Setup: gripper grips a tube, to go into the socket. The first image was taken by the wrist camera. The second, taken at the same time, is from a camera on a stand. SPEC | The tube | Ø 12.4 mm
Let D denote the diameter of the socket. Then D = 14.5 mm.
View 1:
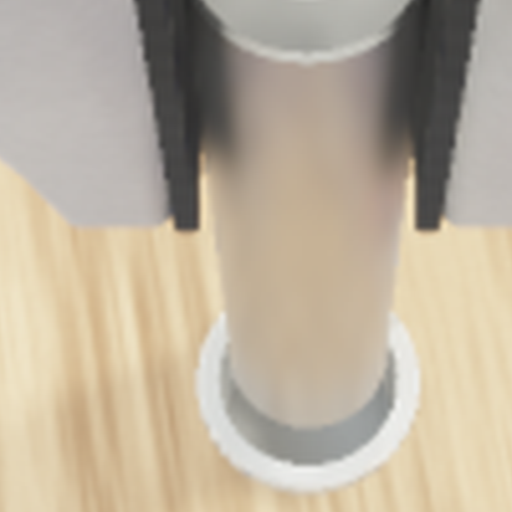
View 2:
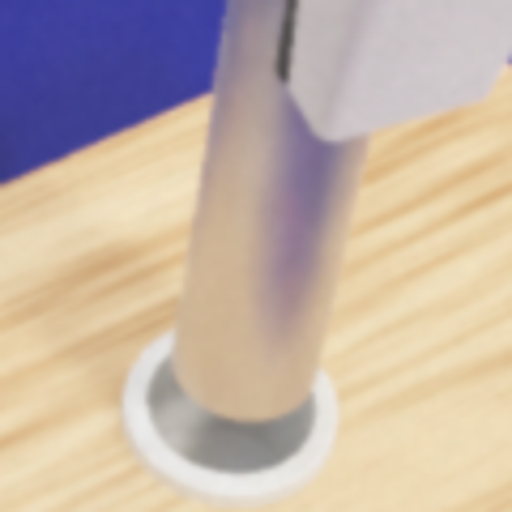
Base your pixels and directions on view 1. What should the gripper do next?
It's lined up and straight, so slide it straight in.
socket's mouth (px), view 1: (308, 378)
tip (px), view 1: (308, 350)
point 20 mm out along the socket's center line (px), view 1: (308, 303)
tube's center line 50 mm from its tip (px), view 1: (307, 100)
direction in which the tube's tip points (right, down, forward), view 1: [0.00, 0.35, 0.94]
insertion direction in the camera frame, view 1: [0.00, 0.35, 0.94]
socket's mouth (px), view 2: (231, 403)
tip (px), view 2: (245, 359)
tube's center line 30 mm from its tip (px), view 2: (290, 125)
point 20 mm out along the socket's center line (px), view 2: (259, 257)
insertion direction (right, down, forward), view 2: [-0.13, 0.53, 0.84]
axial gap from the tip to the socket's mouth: 6.1 mm
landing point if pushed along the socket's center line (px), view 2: (237, 402)
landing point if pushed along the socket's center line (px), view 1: (308, 371)
